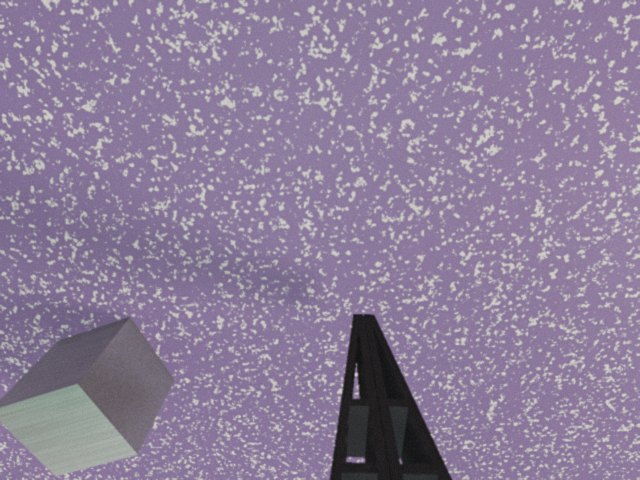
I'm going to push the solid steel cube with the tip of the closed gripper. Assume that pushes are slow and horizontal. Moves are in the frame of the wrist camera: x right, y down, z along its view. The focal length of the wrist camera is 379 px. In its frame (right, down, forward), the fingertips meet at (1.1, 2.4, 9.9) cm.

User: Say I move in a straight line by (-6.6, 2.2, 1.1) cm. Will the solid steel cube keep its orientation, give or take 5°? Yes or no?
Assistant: No

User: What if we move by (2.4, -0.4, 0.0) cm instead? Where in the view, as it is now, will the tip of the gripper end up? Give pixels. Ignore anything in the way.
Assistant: (453, 313)

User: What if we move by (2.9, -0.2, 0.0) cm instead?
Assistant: (476, 323)

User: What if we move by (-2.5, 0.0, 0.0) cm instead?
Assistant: (266, 330)

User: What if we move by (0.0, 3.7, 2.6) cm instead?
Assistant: (353, 424)
